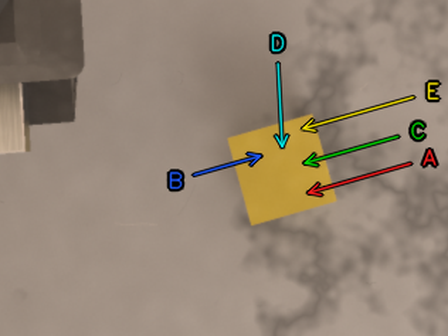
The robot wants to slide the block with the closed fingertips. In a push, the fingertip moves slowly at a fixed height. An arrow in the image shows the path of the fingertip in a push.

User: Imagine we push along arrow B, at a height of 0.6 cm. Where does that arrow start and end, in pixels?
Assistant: From [193, 175] to [260, 156]

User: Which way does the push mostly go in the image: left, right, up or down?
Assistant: right

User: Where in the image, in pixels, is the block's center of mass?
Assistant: [283, 169]

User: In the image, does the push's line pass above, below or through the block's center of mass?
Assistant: Above it

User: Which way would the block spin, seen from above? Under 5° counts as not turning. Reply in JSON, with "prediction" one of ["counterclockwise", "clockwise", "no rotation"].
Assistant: {"prediction": "clockwise"}
